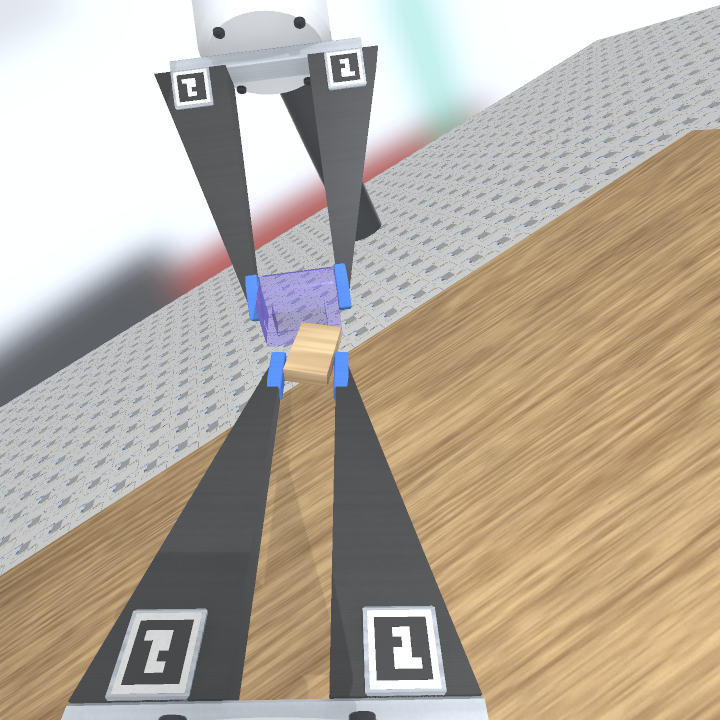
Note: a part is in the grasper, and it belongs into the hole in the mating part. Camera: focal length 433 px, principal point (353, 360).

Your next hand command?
Tilt the part's tail end 15 degrees to the right and 3 degrees nearer to the camera, pivoting on its tip. Turn it 6 degrees anticlockwise, as seen from its tail end. Move the part 9.1 mm to the left. Then slide it straight in.
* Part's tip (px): (321, 330)
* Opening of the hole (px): (300, 321)
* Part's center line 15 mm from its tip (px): (313, 354)
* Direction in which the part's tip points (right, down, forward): [0.17, -0.70, 0.70]
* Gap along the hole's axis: 4.4 mm
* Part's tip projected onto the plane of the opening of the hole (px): (321, 324)
